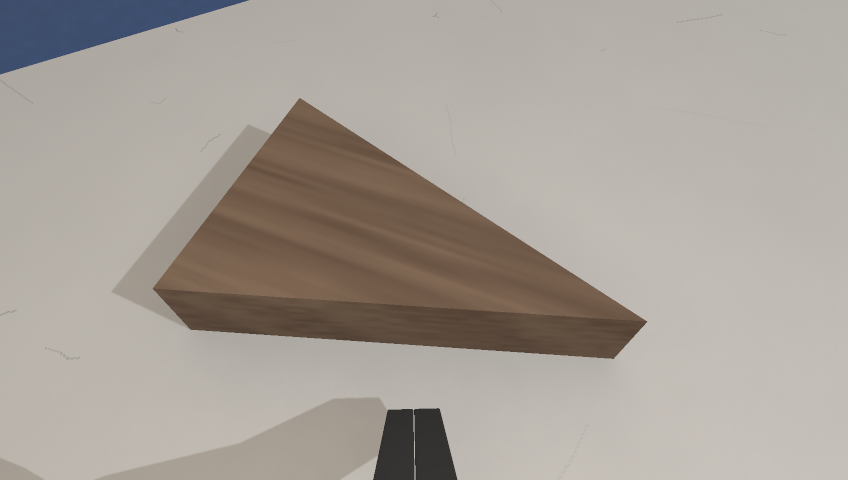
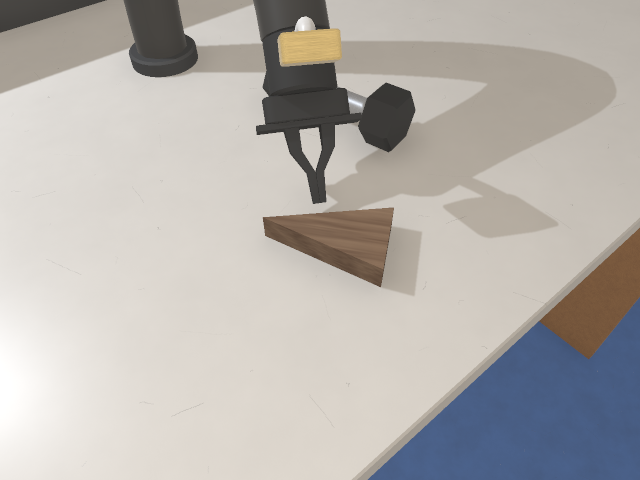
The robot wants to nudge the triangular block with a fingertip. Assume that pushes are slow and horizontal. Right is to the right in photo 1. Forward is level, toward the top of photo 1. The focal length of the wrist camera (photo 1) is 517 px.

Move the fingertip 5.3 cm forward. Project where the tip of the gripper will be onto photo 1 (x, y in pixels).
(416, 244)

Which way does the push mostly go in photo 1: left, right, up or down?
up

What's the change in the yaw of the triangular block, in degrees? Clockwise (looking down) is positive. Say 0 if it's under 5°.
-24

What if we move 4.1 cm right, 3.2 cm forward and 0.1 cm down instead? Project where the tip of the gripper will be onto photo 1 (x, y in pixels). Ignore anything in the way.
(563, 309)

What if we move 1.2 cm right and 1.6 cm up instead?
(468, 411)
